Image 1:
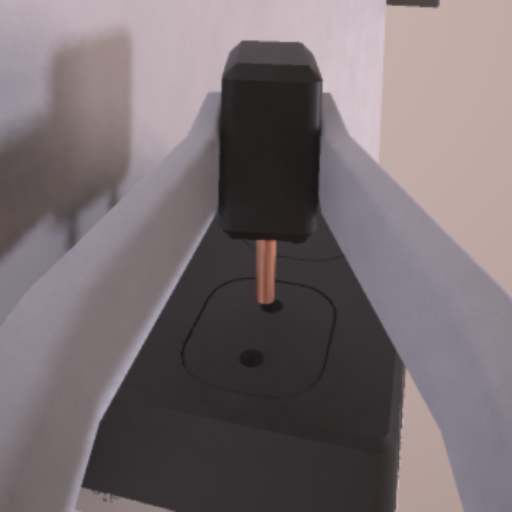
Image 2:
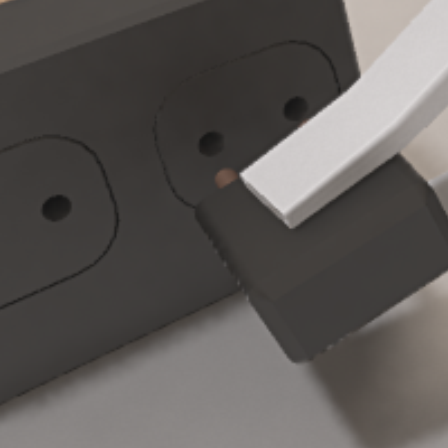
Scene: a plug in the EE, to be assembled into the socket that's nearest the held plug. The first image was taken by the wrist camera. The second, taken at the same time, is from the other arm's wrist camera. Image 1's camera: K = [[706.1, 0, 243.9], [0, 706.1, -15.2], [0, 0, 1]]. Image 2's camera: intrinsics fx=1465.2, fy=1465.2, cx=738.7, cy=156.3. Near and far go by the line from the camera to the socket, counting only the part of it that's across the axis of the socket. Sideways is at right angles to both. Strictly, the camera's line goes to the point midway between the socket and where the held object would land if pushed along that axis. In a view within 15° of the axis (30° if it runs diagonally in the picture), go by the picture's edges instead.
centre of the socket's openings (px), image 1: (261, 330)
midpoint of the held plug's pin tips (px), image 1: (264, 279)
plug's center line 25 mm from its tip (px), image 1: (268, 175)
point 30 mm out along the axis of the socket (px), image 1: (262, 212)
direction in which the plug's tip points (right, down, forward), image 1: [-0.03, 1.00, 0.07]
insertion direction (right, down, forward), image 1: [0.00, 0.98, 0.19]
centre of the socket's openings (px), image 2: (254, 126)
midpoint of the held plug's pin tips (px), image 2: (267, 152)
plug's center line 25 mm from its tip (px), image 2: (310, 207)
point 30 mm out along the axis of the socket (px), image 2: (321, 183)
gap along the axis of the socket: 11.5 mm
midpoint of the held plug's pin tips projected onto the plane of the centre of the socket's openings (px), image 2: (242, 131)
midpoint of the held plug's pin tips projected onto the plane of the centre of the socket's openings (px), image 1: (264, 323)
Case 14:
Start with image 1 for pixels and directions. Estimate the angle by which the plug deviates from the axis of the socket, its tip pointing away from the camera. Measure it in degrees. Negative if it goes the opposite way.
-6.5
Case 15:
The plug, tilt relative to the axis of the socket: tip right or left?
left
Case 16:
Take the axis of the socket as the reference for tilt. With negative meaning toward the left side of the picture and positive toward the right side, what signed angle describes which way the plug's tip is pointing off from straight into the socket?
-1.8°
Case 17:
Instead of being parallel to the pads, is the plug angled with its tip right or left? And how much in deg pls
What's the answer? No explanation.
1.7 deg left
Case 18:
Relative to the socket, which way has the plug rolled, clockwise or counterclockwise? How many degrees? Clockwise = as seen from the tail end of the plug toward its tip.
13.4 deg counterclockwise
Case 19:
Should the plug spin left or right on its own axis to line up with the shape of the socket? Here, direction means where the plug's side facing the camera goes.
left
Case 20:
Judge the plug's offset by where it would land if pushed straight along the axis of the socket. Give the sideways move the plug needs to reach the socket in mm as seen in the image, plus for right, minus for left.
-0.6 mm
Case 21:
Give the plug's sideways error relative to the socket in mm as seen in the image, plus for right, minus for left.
+0.6 mm
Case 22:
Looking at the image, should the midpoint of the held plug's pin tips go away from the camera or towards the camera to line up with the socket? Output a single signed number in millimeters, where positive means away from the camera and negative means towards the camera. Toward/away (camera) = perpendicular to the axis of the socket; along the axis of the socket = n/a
-2.6
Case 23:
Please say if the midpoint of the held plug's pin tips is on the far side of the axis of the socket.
yes
